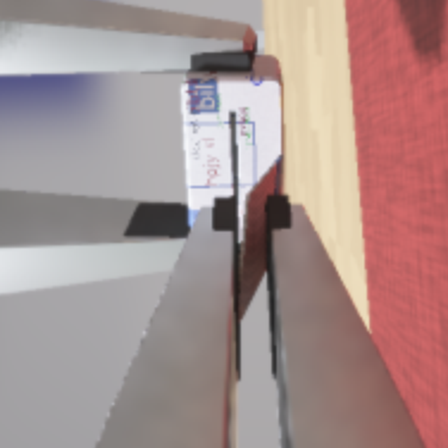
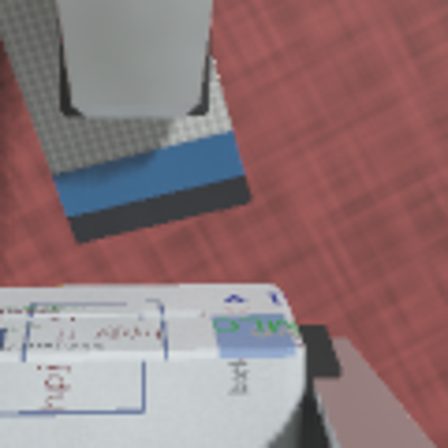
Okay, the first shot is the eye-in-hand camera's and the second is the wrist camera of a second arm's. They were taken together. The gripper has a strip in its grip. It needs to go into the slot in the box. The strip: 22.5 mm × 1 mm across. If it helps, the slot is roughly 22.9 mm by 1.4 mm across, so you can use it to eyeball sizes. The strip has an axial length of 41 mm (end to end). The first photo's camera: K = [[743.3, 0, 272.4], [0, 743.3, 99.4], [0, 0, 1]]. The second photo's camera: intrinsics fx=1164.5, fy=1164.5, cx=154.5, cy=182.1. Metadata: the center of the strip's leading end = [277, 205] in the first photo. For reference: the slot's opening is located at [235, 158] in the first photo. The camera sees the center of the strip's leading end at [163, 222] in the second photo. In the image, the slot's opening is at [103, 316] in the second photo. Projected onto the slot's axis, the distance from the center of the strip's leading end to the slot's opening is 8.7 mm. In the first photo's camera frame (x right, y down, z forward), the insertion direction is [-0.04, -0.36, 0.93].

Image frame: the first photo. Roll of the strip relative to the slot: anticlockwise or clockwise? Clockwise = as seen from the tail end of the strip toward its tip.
Clockwise
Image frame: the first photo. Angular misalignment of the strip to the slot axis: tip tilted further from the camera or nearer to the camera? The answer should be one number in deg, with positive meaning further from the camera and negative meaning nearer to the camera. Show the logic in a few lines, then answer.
Tip at [277, 205]
30 mm back along its center line: [252, 244]
If it were straight, that would be at [285, 288]
The difference has a component of 40.3 px nearer to the camera
At about 4.78 px/mm, that's 40.3 / 4.78 = 8.4 mm
Its tail end leans asin(8.4 / 30) = 16° that way, so its tip points further from the camera
So: 16
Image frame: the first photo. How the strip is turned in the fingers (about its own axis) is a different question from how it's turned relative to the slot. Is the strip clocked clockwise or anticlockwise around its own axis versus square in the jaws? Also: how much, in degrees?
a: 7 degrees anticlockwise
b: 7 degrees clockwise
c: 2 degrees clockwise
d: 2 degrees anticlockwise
b
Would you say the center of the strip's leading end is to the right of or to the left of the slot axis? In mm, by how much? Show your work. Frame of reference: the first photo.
Tip at [277, 205], slot at [235, 158]
Gap along the axis ≈ 8.7 mm
Pushed straight in, it lands at [275, 186]
Its miss has a component of 39.6 px to the right
Scale that way ≈ 4.44 px/mm
Offset = 39.6 / 4.44 = 8.9 mm
So: Right, 8.9 mm
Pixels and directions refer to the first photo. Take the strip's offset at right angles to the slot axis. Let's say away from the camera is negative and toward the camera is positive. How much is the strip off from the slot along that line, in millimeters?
-7.6 mm
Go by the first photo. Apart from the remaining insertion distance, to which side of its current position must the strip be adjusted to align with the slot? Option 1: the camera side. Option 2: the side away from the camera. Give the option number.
1
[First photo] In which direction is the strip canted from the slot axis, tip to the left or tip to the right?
Right
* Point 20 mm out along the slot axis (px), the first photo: [234, 202]
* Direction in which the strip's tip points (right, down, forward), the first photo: [0.15, -0.09, 0.98]
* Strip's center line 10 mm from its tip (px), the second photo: [141, 151]
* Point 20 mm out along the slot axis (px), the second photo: [101, 151]
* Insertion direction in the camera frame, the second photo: [0.00, 0.96, 0.26]
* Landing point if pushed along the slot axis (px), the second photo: [163, 288]
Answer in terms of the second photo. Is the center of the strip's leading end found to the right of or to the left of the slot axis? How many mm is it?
Right, 7.3 mm
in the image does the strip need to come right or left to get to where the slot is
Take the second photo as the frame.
left
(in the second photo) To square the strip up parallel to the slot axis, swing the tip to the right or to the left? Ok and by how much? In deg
Left, 16 degrees
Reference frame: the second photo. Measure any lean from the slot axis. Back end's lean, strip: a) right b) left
b
